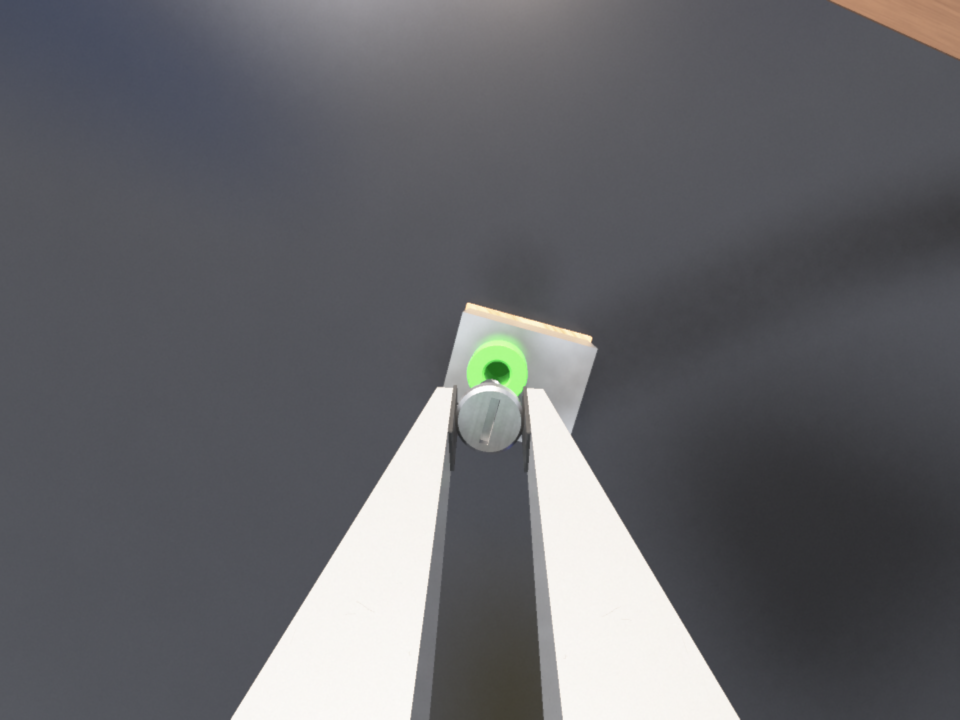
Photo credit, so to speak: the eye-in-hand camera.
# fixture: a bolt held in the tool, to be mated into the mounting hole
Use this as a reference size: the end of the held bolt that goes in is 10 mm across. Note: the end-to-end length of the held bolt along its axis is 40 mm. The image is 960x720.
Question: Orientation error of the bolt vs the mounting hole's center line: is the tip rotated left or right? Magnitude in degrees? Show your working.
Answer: Tip at (489, 392)
30 mm back along its center line: (489, 413)
If it were straight, that would be at (484, 416)
The difference has a component of 5.3 px right
At about 3.47 px/mm, that's 5.3 / 3.47 = 1.5 mm
Its rear end leans asin(1.5 / 30) = 3° that way, so its tip points left
Final answer: 3° left
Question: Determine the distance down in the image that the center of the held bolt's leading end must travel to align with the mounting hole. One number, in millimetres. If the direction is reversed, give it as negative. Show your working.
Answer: Tip at (489, 392), mounting hole at (497, 374)
Gap along the axis ≈ 39.2 mm
Pushed straight in, it lands at (494, 371)
Its miss has a component of 2.7 px up in the image
Scale that way ≈ 2.32 px/mm
Offset = 2.7 / 2.32 = 1.2 mm
Final answer: +1.2
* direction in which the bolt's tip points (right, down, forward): [0.02, -0.13, 0.99]
